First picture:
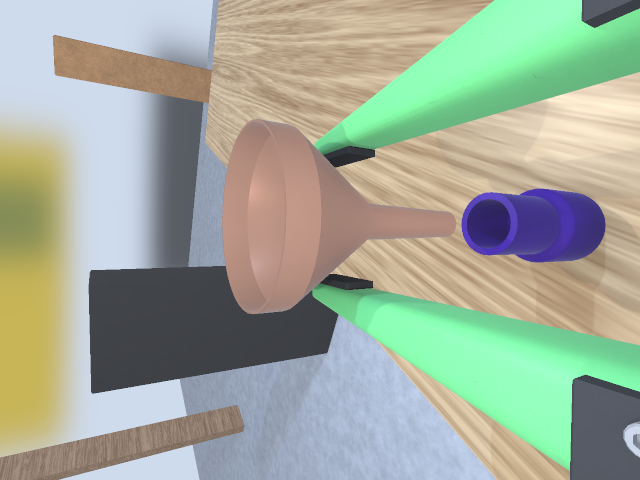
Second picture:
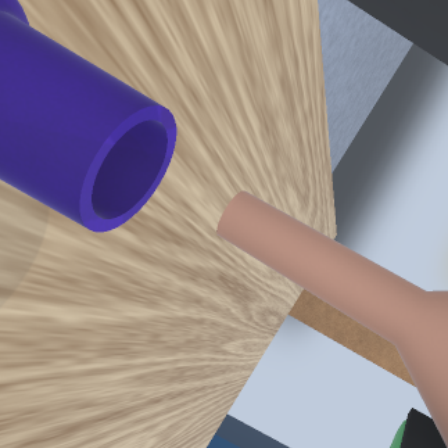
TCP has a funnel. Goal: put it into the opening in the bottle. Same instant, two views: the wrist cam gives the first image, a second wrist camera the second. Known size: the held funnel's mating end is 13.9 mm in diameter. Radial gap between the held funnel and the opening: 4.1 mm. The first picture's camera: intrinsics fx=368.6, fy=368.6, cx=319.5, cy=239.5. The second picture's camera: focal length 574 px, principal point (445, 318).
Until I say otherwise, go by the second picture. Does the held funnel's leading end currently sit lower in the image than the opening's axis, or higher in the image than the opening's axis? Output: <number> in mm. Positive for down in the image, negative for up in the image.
-2.8

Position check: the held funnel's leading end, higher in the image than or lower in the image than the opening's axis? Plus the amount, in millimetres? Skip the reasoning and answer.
Higher, 2.8 mm

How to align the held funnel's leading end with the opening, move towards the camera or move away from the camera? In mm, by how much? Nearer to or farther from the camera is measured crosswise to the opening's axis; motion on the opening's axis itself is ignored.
Towards, 6.5 mm

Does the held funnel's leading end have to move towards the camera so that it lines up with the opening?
Yes

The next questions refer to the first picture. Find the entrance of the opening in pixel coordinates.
(487, 223)

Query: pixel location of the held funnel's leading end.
(445, 224)

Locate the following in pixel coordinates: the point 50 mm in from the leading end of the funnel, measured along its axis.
(352, 221)

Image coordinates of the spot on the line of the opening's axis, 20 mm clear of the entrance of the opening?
(456, 222)

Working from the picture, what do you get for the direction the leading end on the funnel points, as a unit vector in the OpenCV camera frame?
[0.87, 0.00, 0.49]

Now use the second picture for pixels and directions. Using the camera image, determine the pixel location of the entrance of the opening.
(132, 170)

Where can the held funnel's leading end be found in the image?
(232, 213)

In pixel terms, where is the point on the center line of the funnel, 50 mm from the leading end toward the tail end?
(432, 331)

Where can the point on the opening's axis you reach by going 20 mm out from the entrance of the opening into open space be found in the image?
(222, 223)

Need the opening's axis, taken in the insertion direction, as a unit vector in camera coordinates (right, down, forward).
[-0.86, -0.51, -0.12]

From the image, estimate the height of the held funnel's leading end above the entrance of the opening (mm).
18.6 mm

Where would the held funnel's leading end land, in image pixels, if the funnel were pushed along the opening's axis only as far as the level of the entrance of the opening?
(152, 166)

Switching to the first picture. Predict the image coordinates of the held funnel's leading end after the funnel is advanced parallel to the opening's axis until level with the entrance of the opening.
(474, 225)
